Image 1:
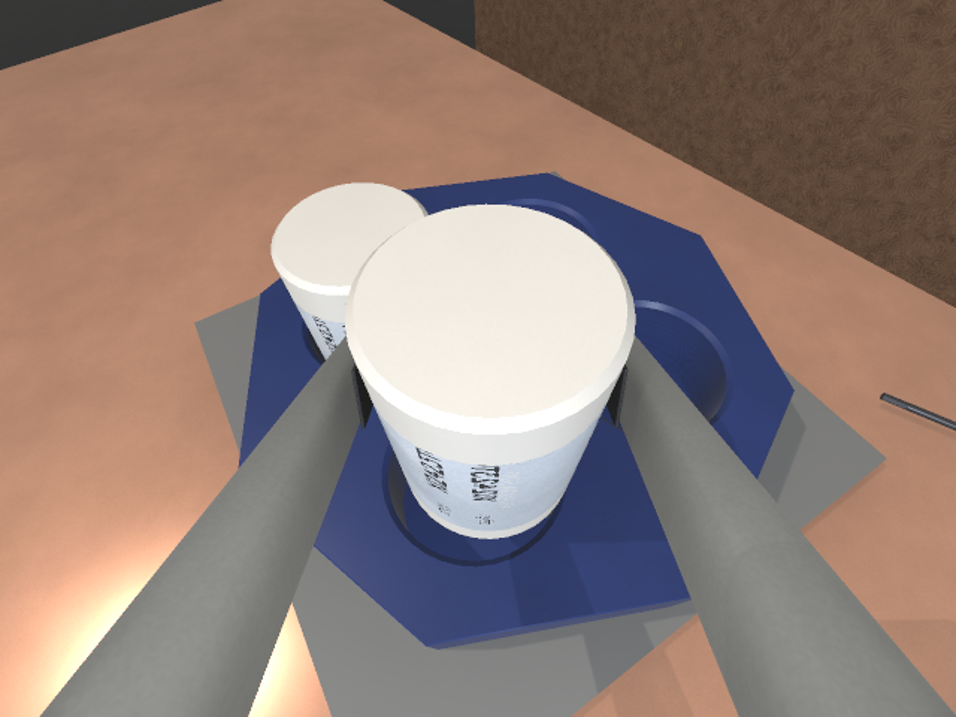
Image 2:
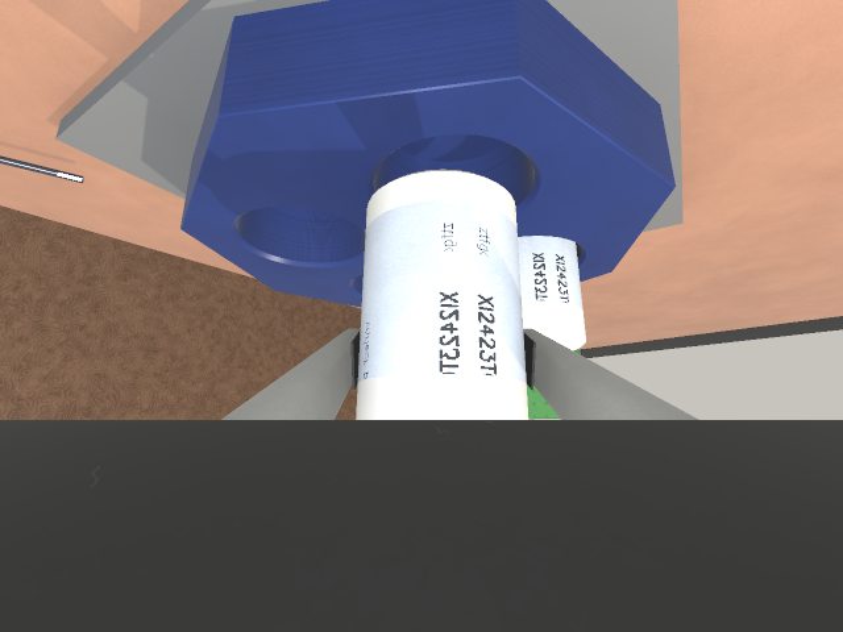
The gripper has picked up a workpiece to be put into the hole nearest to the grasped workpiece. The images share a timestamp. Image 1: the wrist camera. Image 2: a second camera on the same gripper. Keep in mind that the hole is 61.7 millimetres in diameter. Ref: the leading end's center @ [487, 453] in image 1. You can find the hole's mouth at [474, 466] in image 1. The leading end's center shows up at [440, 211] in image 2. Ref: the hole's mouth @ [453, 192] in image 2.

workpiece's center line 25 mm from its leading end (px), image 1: [488, 423]
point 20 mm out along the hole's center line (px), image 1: [472, 444]
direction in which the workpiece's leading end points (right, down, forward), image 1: [0.01, 0.54, 0.84]
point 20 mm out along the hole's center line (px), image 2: [454, 239]
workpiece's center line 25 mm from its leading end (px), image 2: [440, 271]
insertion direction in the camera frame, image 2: [0.00, -0.96, 0.27]
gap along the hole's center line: 6.8 mm
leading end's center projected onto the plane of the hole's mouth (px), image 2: [440, 195]
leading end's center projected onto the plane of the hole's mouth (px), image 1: [487, 461]

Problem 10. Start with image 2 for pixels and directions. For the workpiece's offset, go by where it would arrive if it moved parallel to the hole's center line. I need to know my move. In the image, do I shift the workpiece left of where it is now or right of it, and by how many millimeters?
Right of it, 4.9 mm

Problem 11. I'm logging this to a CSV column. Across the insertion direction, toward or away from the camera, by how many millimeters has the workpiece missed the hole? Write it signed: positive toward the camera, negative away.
-1.7

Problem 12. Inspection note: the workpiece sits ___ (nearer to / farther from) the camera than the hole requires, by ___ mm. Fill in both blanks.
Farther from, 1.7 mm

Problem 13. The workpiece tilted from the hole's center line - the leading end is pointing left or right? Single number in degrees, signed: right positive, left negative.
0
